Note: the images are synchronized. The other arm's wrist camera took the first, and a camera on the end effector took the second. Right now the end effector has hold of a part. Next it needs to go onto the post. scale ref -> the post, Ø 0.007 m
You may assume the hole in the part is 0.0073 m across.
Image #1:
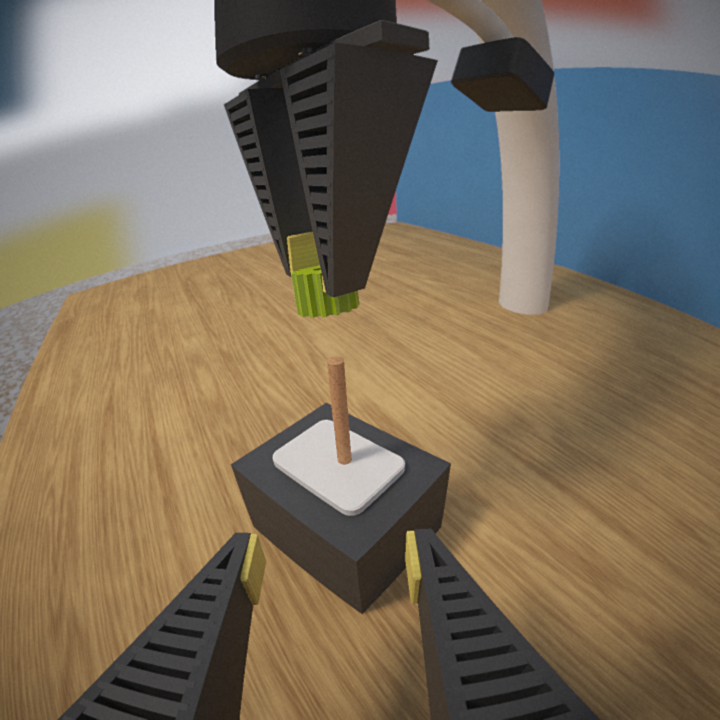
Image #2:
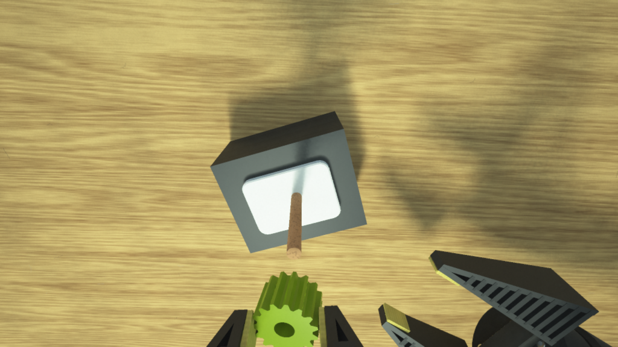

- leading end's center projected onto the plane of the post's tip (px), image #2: (294, 255)
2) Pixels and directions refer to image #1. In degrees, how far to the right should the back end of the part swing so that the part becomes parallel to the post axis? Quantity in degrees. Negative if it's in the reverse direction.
3.4
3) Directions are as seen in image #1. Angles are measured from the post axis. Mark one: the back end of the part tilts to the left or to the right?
left
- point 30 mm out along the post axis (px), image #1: (329, 290)
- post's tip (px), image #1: (335, 360)
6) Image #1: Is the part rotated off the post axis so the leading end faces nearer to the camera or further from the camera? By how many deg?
8.2° nearer
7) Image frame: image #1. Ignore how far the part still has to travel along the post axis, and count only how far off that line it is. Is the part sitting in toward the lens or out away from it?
in
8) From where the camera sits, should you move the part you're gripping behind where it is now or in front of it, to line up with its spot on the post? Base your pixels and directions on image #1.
Behind
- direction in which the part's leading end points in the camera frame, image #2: [0.14, -0.39, 0.91]
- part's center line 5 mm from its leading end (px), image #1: (326, 296)
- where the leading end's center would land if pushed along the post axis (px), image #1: (333, 361)
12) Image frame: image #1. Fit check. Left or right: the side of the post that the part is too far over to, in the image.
Left
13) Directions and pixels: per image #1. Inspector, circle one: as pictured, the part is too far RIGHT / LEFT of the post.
Left
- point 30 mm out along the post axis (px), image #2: (291, 307)
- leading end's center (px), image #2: (292, 294)
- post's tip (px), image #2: (293, 253)
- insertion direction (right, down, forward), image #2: [-0.02, -0.40, 0.92]
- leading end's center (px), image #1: (328, 308)
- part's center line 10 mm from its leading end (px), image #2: (287, 316)
